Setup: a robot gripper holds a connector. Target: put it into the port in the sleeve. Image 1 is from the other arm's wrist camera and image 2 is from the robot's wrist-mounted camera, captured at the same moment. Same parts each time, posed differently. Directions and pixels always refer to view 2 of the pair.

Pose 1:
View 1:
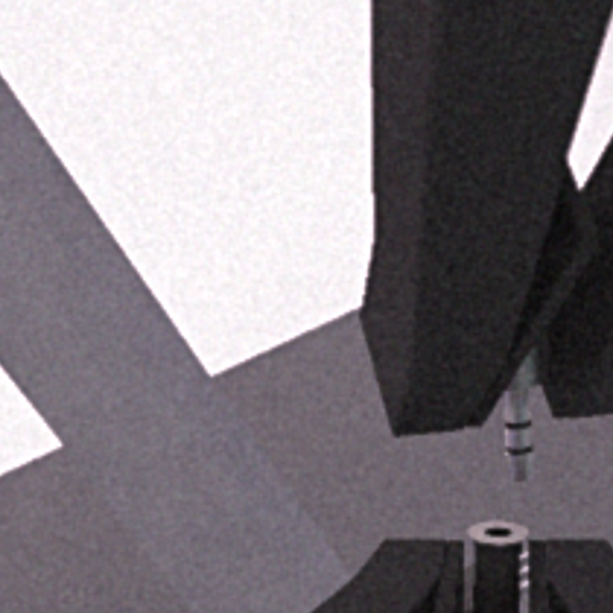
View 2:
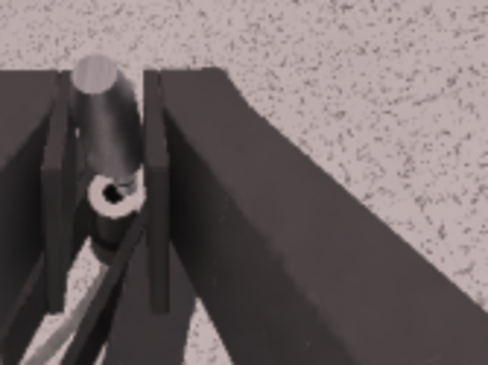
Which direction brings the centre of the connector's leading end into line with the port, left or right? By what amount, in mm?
left, 2 mm
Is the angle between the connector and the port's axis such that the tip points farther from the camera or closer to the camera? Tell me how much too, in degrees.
0°
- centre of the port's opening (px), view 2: (114, 193)
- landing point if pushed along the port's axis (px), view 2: (128, 205)

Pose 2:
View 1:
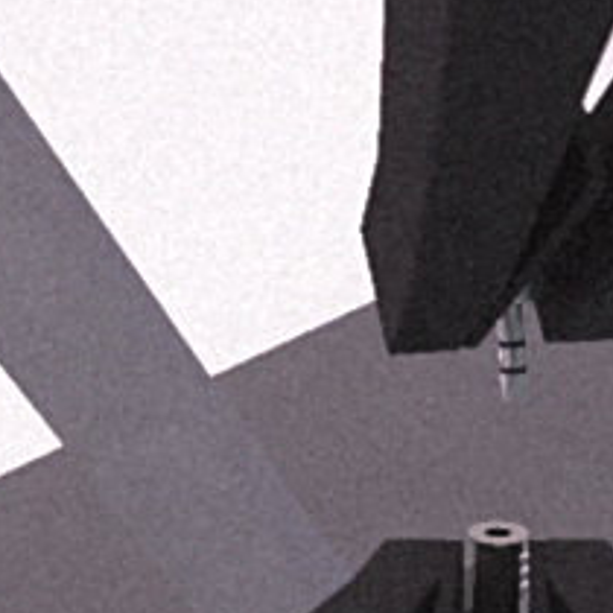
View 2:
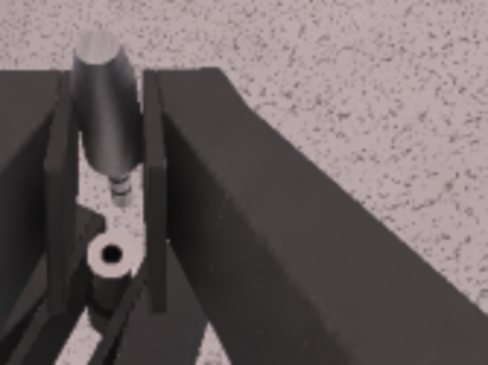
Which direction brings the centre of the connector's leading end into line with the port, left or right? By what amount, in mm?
left, 2 mm
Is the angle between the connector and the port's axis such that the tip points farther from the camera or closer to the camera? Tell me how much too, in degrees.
closer, 2°
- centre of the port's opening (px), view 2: (111, 254)
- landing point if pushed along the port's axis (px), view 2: (124, 254)

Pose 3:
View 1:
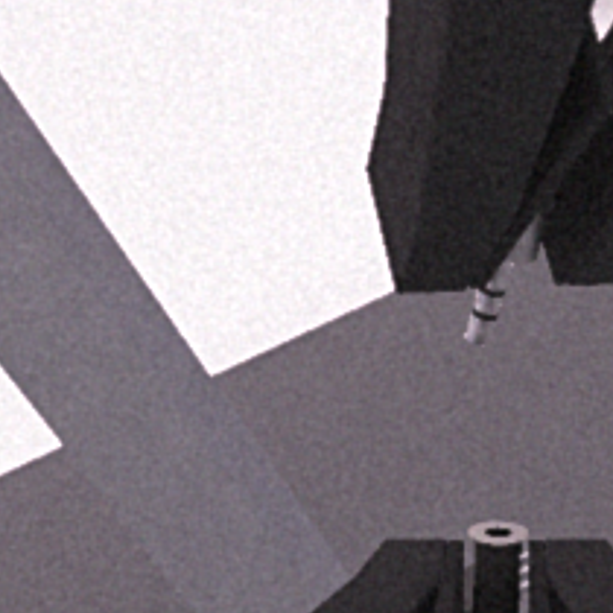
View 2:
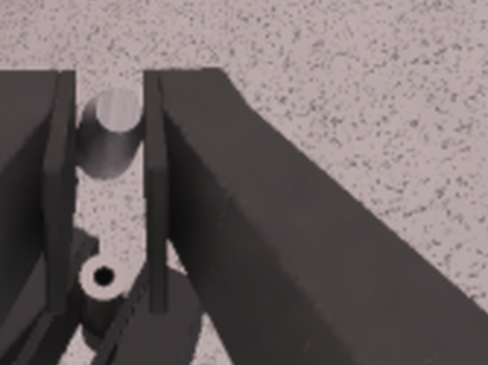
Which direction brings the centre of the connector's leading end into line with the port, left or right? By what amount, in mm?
0 mm
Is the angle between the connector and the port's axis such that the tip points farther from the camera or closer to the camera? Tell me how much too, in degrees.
farther, 20°
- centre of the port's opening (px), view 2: (104, 276)
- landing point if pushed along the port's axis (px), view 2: (100, 241)

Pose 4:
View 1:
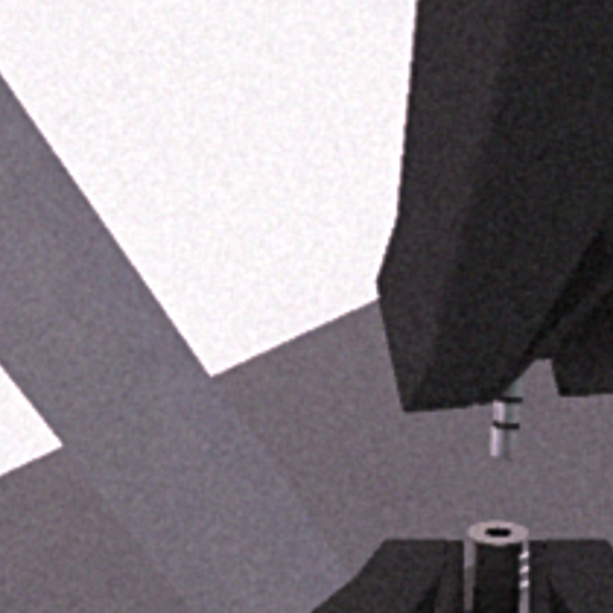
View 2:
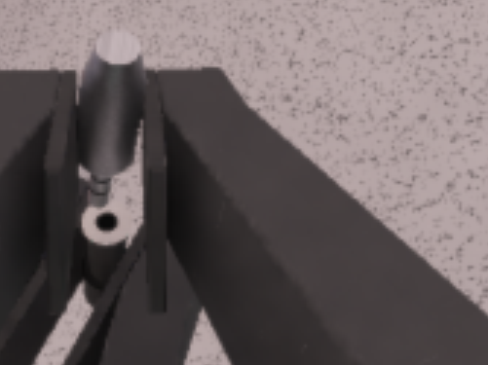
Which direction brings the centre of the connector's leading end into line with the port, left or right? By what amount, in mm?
right, 1 mm
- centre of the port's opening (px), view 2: (106, 222)
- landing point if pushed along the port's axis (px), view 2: (100, 238)

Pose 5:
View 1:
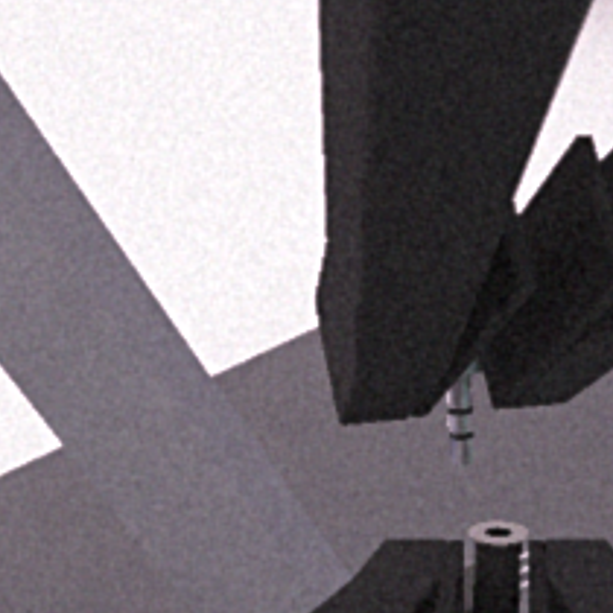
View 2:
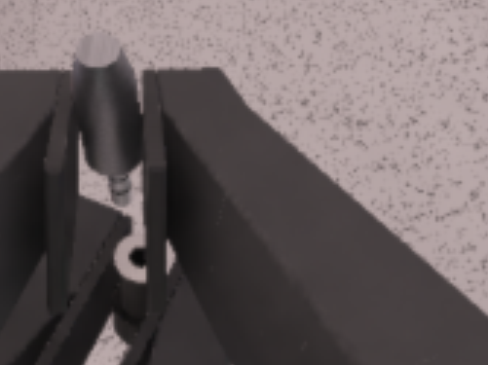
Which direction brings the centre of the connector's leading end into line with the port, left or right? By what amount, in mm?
right, 3 mm
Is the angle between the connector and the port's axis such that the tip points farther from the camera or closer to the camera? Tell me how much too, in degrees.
0°
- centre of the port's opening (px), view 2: (140, 257)
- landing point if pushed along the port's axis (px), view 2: (122, 226)

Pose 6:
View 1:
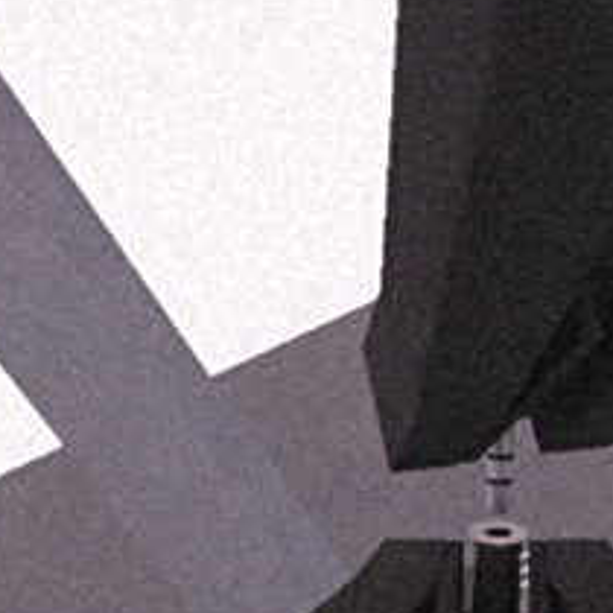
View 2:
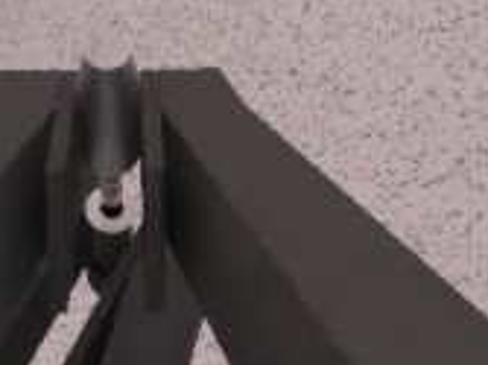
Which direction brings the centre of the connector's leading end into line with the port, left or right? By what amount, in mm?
0 mm
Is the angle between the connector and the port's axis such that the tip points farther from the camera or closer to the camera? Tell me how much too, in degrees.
0°
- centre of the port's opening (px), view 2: (111, 208)
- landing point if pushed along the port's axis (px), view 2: (111, 208)
